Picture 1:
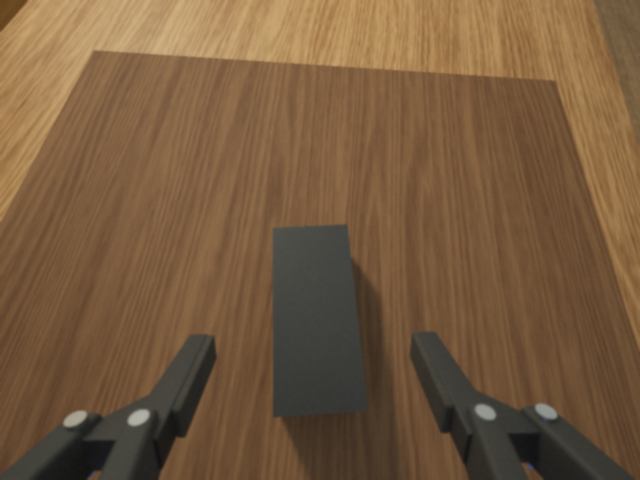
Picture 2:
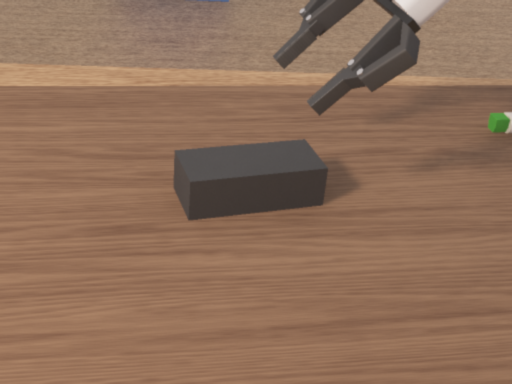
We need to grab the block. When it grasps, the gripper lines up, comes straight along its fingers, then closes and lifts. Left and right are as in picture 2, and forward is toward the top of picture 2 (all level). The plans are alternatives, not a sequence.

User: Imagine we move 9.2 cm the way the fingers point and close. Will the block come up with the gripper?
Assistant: Yes

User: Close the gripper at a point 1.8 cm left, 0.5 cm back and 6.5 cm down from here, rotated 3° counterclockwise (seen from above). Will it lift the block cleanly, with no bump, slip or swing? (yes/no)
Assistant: yes

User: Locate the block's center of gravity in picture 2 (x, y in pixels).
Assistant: [249, 178]

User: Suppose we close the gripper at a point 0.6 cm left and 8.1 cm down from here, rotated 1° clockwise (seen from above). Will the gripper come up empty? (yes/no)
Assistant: no

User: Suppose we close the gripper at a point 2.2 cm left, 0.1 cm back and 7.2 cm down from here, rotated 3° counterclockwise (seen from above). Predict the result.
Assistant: It's held firmly, and lifts cleanly.

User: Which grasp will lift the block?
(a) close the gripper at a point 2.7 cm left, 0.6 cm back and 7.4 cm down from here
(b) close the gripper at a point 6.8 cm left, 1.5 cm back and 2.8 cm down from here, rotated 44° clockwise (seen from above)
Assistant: (a)

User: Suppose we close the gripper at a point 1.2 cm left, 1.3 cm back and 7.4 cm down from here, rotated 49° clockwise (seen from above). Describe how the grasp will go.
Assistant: A finger hits the block on the way in.

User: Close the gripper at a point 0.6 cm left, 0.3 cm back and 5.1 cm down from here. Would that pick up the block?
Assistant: No

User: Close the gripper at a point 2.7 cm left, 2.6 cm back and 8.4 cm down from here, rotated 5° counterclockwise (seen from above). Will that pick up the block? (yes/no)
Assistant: no

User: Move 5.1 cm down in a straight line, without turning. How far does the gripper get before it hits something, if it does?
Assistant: All the way
